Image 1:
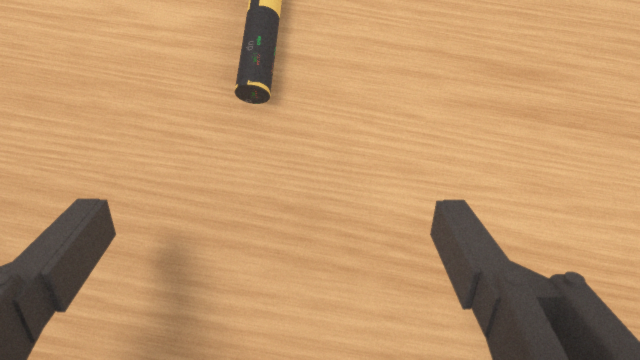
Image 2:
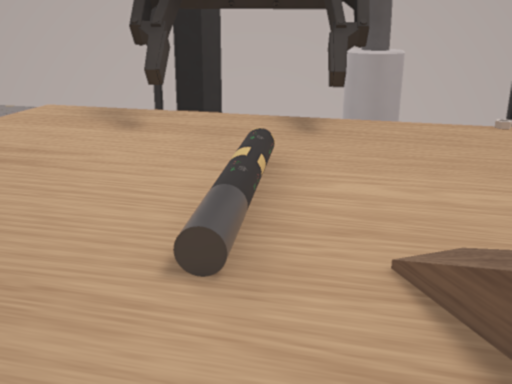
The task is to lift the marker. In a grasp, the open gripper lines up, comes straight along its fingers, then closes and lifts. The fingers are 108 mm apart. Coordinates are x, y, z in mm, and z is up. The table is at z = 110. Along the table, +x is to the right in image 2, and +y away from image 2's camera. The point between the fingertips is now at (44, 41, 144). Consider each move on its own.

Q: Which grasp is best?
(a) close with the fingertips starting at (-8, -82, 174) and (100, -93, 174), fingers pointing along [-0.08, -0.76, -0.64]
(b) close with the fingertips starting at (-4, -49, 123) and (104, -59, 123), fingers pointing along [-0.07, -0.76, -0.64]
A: (b)
